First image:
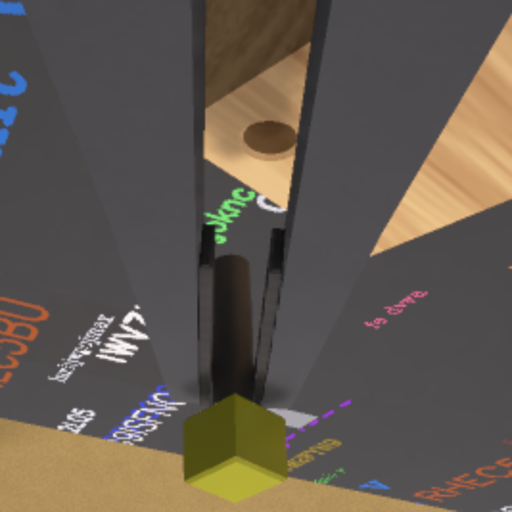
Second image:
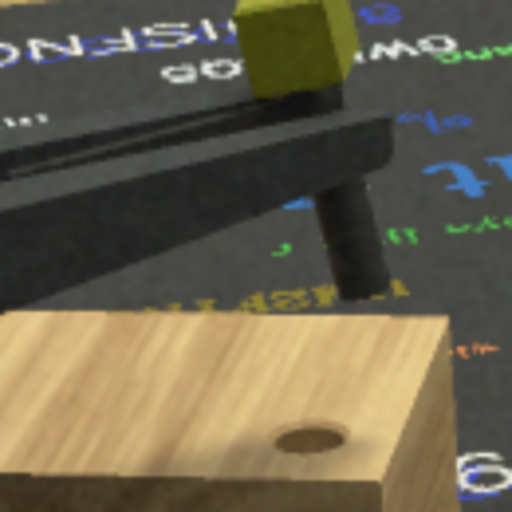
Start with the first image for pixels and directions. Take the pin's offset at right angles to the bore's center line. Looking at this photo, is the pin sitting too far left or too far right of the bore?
It's sitting too far left.
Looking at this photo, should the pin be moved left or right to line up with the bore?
It should be moved right.
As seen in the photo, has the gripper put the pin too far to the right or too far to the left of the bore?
It has put it too far to the left.
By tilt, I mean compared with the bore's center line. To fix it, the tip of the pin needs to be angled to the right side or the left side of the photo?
It needs to be angled to the right side.
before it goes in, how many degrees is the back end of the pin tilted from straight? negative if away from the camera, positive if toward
+9°
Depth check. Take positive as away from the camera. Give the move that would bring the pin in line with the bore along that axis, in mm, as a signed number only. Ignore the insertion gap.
-6
